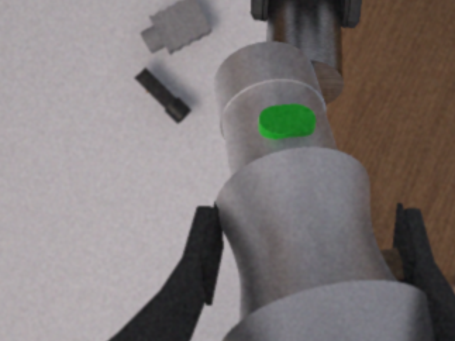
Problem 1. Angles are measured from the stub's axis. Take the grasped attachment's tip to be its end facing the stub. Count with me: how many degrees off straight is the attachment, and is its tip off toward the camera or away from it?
10 degrees, away from the camera.
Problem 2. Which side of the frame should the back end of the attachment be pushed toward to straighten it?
Left
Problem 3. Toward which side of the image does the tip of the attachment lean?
Left
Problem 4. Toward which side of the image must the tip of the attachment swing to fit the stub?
Right
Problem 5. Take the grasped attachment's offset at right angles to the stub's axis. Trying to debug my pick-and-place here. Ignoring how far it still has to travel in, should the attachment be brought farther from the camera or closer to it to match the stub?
Farther
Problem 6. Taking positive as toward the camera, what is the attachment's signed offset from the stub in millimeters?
+5.4 mm
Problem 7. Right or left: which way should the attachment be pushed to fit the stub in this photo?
It should be pushed to the right.
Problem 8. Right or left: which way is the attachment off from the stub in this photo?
It's off to the left.
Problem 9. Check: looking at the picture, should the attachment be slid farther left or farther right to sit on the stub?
Farther right
